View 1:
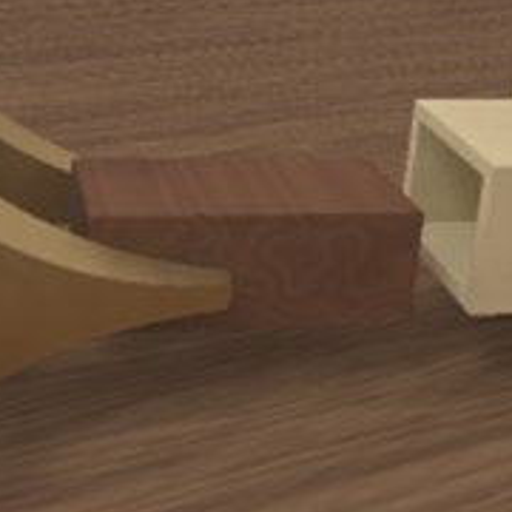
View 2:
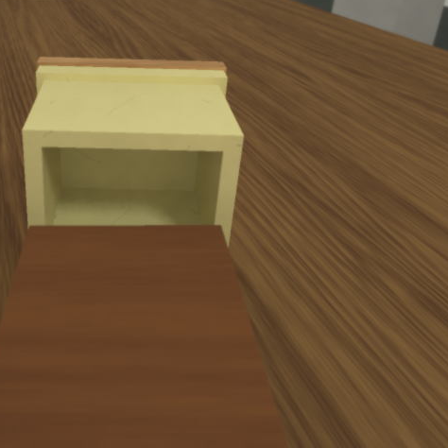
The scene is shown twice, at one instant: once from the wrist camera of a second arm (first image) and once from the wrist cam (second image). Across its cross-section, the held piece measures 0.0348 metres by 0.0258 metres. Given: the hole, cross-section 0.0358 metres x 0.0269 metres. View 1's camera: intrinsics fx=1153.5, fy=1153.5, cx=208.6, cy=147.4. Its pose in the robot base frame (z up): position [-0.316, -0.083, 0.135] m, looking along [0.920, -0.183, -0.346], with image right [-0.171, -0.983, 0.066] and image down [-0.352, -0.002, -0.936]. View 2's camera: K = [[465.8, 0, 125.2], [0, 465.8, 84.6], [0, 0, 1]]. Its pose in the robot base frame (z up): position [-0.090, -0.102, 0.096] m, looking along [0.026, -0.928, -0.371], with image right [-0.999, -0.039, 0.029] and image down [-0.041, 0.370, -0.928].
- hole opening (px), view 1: (441, 201)
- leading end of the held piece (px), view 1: (389, 236)
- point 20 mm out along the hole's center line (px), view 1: (357, 203)
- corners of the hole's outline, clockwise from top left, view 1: (419, 119), (484, 176), (465, 291), (405, 223)
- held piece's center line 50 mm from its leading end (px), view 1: (173, 240)
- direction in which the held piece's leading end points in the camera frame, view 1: [0.97, 0.00, 0.22]
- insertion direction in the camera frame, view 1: [0.98, -0.01, 0.22]
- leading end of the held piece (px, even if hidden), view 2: (125, 278)
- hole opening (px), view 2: (130, 205)
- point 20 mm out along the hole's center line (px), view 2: (131, 278)
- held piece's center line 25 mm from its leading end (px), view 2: (125, 408)
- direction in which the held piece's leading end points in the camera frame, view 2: [0.00, -0.36, 0.93]
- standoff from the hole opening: 11.0 mm
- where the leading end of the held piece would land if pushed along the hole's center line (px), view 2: (125, 239)
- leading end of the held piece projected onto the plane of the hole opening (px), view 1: (435, 234)

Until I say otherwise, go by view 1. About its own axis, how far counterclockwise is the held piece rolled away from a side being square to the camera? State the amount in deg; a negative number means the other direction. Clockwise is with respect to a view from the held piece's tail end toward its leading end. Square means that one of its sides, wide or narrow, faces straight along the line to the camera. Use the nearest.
-23.6

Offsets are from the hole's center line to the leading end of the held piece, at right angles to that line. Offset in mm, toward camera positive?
-4.3 mm

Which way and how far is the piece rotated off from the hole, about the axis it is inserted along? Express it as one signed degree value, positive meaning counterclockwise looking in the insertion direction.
+1.7°

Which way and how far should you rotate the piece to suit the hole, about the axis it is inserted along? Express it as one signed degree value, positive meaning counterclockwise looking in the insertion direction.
-1.7°

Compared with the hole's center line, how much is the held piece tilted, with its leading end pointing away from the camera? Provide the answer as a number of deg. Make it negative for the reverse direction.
0.4

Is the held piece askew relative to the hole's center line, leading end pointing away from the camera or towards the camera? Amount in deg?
away, 0.4 degrees

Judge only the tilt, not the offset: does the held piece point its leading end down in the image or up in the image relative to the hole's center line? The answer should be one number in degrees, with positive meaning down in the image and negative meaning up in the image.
0.7

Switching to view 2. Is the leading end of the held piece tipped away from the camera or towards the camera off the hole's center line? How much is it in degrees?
away, 0.8 degrees

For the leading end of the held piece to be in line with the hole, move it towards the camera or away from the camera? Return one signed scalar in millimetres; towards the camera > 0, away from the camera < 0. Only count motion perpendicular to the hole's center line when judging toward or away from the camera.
8.6
